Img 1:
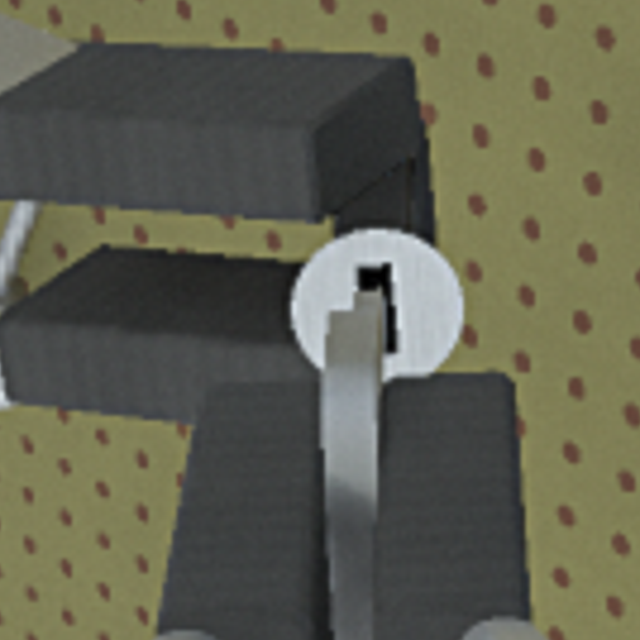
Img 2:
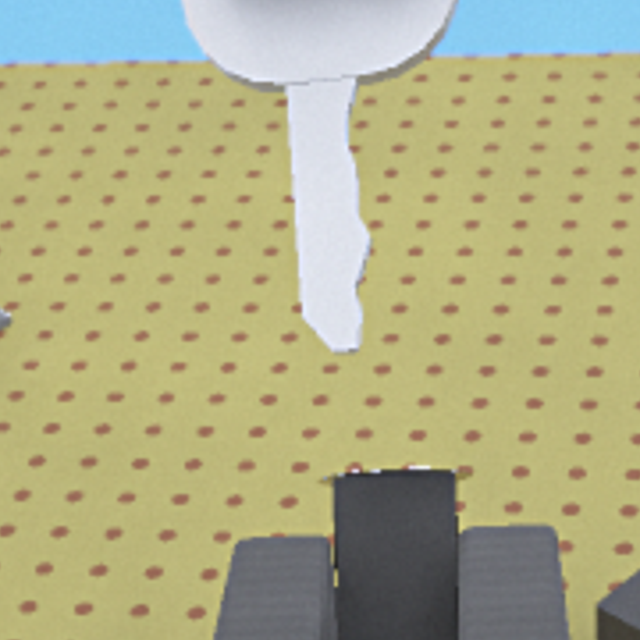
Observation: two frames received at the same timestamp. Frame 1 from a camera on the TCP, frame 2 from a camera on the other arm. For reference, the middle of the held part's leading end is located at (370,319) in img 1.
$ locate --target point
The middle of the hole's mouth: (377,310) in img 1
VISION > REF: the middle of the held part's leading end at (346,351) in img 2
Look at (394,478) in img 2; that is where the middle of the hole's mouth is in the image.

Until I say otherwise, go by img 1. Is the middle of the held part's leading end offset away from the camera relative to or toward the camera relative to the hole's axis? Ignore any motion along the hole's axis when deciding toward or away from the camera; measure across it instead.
toward
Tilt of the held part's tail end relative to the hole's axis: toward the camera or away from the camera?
toward
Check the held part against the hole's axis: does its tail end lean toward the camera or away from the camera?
toward
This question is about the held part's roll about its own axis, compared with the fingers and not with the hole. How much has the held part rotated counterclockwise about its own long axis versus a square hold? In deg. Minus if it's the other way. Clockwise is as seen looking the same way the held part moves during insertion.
0
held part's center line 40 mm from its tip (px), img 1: (359,564)
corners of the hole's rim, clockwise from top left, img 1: (354,265), (391,262), (400,353), (364,356)
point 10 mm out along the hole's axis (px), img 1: (375,364)
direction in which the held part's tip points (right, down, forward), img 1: [0.06, -0.42, 0.90]
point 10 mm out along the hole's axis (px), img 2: (390,355)
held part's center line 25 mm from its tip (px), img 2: (324,46)
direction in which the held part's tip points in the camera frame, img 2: [0.07, 1.00, -0.03]
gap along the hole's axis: 10.5 mm
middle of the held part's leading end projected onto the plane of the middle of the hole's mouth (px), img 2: (350,480)
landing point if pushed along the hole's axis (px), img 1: (372,264)
